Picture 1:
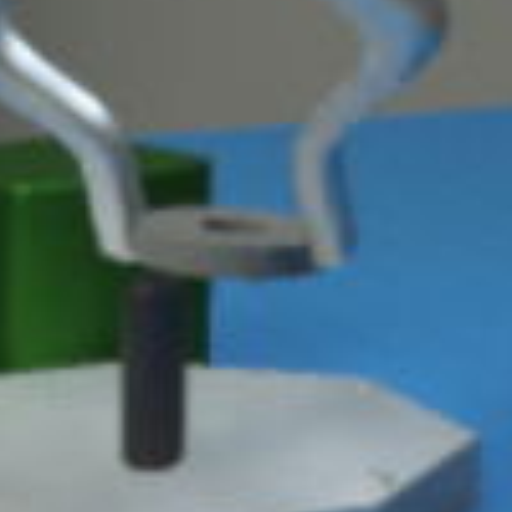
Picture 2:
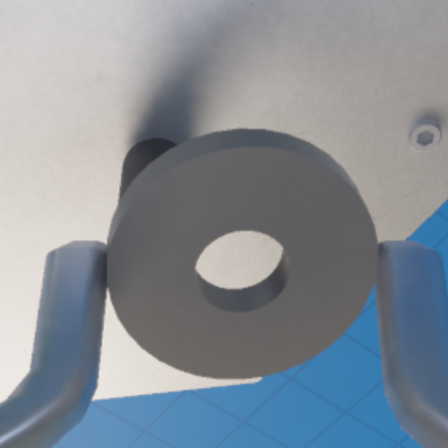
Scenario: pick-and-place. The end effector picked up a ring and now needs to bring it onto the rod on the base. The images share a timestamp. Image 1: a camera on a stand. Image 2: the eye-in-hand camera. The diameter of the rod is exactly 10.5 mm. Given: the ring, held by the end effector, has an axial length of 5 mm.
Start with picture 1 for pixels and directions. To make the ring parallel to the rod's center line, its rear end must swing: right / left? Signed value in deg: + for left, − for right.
4.8
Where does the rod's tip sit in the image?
(155, 279)
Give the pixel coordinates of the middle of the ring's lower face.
(229, 259)
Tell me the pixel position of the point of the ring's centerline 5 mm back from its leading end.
(233, 228)
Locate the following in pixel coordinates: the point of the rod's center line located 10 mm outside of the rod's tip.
(156, 216)
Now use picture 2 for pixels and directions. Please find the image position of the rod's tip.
(150, 272)
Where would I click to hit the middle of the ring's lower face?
(237, 250)
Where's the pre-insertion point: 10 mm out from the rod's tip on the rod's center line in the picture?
(148, 319)
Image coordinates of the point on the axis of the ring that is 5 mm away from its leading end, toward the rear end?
(242, 271)
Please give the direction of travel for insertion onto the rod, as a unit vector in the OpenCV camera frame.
[0.04, -0.60, 0.80]
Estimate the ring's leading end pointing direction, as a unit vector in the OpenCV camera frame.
[-0.03, -0.57, 0.82]
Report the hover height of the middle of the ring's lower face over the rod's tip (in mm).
3 mm
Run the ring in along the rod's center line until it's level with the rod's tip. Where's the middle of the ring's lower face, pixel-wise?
(236, 236)
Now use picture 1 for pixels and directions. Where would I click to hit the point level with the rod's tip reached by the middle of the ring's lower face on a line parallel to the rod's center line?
(229, 279)
